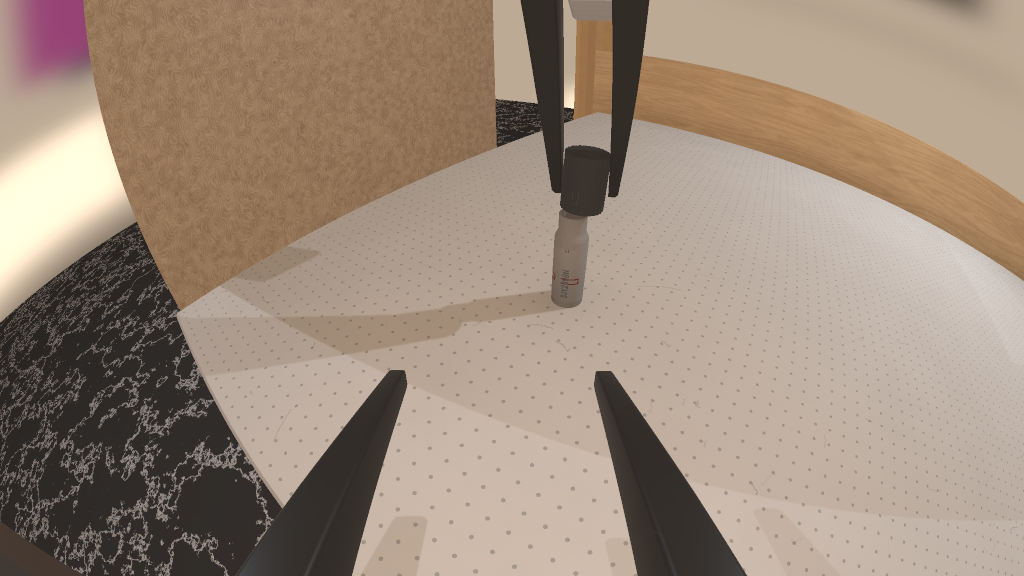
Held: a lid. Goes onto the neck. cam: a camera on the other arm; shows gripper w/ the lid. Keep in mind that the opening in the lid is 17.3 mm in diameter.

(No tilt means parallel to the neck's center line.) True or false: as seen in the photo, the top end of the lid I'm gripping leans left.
False
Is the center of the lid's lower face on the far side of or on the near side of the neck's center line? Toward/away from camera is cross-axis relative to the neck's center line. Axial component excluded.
near side
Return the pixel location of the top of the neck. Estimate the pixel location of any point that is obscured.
[573, 213]
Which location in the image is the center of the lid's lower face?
[581, 206]
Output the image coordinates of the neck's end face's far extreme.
[574, 207]
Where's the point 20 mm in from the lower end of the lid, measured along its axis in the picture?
[586, 171]
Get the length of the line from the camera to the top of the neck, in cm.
21.3 cm
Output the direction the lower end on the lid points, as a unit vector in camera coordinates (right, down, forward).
[-0.03, 0.79, 0.62]
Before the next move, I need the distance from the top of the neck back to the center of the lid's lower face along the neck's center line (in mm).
6
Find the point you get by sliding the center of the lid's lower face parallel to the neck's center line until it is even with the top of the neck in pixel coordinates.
[580, 217]
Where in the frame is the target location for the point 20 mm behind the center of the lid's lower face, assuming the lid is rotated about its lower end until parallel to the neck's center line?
[584, 170]
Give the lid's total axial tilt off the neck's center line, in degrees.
3
